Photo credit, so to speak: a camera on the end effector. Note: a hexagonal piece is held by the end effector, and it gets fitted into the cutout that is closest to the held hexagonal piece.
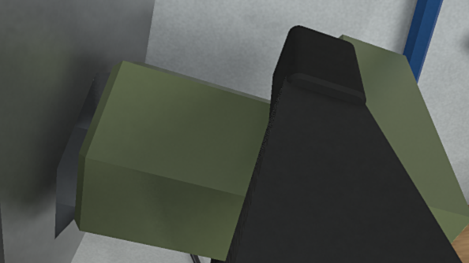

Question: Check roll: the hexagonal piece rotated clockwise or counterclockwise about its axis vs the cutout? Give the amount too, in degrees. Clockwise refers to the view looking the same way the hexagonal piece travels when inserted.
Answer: 0.0 degrees
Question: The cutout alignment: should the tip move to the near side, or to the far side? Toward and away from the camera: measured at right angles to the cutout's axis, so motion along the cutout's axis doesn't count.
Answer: far side
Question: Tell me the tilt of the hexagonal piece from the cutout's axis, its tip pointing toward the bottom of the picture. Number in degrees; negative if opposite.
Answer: 0.0
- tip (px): (105, 137)
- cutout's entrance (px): (89, 149)
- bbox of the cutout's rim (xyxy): [54, 72, 118, 234]
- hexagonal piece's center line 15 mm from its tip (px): (199, 161)
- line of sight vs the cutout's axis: 78.1 degrees
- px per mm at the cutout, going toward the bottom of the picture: 6.2
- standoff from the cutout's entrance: 2 mm
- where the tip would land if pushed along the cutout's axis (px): (89, 133)
